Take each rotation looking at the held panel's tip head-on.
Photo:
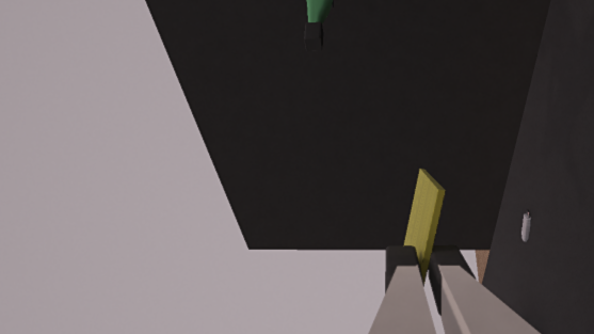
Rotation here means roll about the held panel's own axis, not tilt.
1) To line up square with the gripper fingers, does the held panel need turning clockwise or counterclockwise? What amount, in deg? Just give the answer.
Clockwise, 12°
